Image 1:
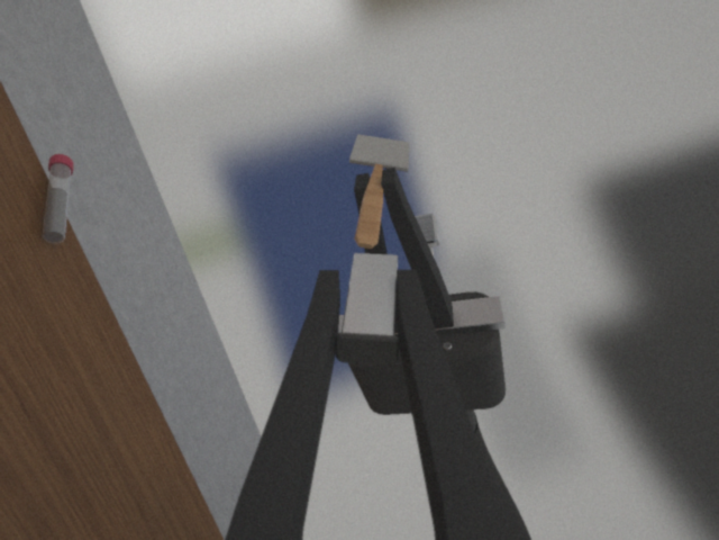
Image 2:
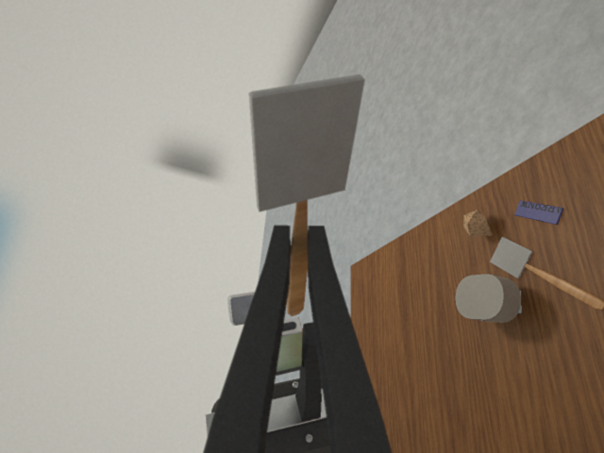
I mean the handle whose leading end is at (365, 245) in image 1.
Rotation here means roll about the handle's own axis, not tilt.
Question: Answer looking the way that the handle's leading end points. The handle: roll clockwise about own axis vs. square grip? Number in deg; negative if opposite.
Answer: -22

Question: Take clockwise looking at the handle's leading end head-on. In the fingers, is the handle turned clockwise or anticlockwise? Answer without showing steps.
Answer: Clockwise

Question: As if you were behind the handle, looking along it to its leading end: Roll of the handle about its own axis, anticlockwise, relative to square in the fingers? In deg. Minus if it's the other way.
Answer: 22

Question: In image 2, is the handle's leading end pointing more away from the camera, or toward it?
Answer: Away
